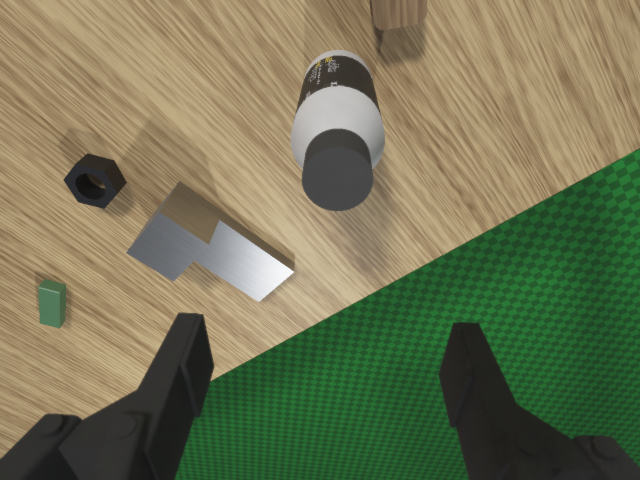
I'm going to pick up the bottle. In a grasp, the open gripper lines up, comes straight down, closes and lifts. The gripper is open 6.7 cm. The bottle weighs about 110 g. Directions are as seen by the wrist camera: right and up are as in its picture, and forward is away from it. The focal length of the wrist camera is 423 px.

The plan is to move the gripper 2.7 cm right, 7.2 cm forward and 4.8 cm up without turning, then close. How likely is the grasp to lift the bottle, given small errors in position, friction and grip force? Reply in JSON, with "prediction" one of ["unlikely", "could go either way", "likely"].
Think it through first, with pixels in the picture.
Open fingertips: (310, 197) and (458, 201)
Their height above the table: 10.7 cm
Way in: clear.
The fingers overlap it by 2.0 cm from their tips.
They only catch its edge, so the first finger pushes it aside.
Answer: {"prediction": "unlikely"}

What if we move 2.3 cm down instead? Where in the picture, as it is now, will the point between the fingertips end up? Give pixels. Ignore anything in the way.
(326, 425)

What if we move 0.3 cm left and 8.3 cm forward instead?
(316, 302)

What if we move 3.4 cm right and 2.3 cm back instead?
(476, 370)
